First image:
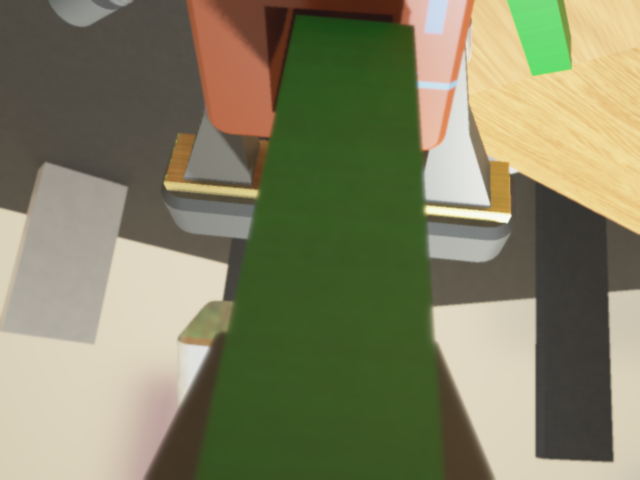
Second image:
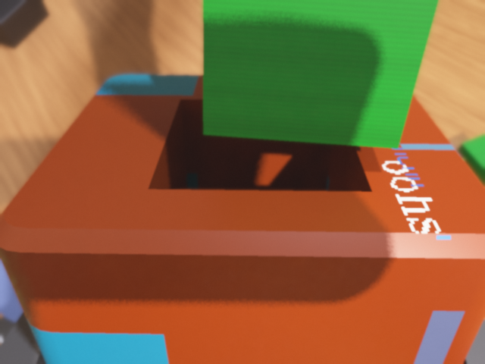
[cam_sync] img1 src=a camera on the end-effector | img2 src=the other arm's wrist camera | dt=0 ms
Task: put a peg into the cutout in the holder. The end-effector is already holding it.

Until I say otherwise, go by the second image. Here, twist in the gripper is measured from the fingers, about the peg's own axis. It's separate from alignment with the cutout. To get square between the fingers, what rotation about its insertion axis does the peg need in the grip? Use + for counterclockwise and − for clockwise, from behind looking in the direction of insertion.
2°
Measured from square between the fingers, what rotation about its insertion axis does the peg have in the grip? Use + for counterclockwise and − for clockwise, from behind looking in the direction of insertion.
-2°
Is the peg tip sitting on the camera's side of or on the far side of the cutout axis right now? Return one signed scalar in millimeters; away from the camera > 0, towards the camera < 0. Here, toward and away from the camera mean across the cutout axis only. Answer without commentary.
+2.6
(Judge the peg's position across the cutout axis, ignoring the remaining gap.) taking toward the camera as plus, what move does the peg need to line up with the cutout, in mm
+2.6 mm
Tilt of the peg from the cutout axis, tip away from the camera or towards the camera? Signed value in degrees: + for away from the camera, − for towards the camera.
-1
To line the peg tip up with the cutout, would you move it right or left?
Left
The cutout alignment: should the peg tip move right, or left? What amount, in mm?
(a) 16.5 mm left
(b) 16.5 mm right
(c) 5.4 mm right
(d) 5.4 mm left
d
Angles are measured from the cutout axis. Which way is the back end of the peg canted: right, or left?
It's canted right.
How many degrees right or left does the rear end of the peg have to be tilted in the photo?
3° left.
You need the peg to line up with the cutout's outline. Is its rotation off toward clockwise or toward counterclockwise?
It's off toward clockwise.
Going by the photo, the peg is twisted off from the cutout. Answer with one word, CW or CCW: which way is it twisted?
CW
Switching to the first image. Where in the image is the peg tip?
[350, 72]
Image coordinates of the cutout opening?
[327, 68]
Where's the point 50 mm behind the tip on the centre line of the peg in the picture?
[337, 238]
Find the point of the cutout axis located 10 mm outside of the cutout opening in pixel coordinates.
[322, 93]
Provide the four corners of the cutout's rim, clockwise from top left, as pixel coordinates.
[264, 5], [394, 14], [383, 121], [272, 112]
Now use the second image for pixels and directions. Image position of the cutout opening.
[259, 137]
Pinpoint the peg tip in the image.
[296, 103]
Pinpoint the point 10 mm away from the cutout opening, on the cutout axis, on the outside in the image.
[260, 73]
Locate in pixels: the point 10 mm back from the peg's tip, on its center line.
[304, 35]
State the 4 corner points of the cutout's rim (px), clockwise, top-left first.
[180, 99], [337, 100], [372, 191], [147, 189]
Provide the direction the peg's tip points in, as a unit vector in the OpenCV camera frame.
[-0.05, 0.84, 0.54]
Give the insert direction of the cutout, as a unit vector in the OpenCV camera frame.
[0.00, 0.83, 0.56]
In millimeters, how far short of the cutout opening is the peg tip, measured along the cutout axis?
4.5 mm
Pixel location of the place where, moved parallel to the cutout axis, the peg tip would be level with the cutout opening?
[294, 130]
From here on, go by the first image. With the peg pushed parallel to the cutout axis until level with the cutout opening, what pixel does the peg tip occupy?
[352, 61]
